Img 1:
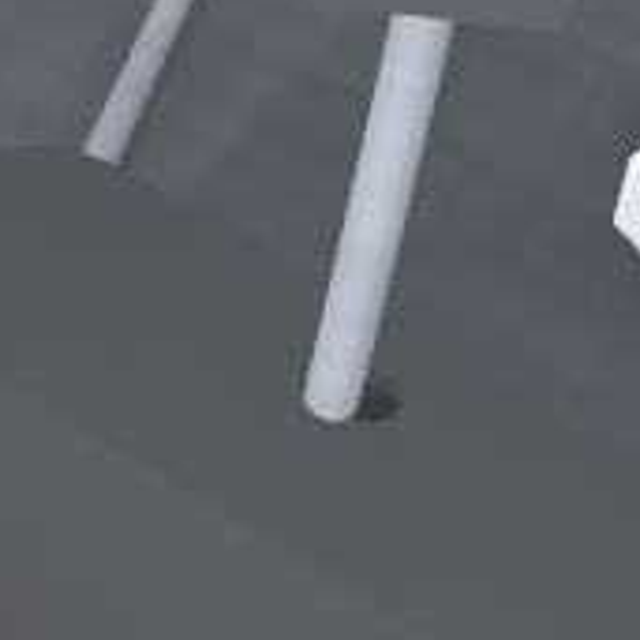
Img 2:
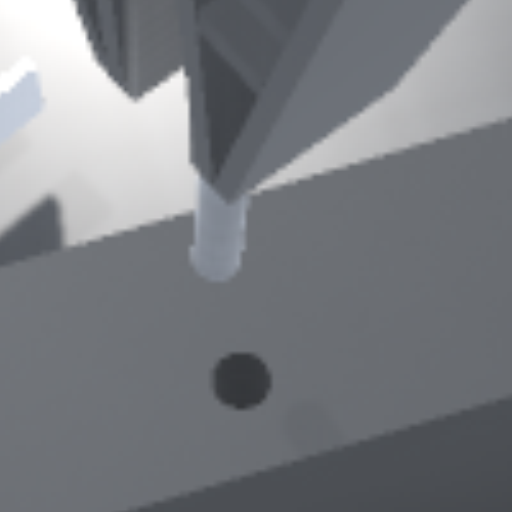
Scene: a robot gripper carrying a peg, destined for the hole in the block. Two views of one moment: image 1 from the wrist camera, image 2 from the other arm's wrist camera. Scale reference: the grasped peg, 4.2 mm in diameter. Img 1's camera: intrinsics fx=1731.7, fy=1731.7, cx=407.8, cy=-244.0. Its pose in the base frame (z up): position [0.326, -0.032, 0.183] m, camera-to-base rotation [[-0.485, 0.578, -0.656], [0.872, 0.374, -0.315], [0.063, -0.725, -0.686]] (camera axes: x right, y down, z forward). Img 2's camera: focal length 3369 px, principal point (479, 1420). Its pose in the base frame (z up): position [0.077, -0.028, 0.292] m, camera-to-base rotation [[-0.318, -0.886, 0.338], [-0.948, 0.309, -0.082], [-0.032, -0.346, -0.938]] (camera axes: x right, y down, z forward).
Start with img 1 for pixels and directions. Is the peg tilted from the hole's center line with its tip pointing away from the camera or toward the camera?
toward

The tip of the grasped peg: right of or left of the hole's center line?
left

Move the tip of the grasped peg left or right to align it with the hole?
right

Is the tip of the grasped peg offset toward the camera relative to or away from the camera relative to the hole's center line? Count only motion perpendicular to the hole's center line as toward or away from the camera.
toward

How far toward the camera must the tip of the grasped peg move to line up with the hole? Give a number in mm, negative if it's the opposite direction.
-7
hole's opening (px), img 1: (370, 395)
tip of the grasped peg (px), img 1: (331, 399)
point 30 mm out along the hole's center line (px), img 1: (439, 126)
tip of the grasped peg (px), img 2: (216, 257)
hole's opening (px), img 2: (241, 380)
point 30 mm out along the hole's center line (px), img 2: (232, 220)
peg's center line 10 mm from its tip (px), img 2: (220, 213)
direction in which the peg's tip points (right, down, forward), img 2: [-0.11, 0.03, 0.99]
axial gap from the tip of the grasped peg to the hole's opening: 7 mm
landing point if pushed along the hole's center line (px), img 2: (219, 296)
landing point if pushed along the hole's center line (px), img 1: (316, 460)
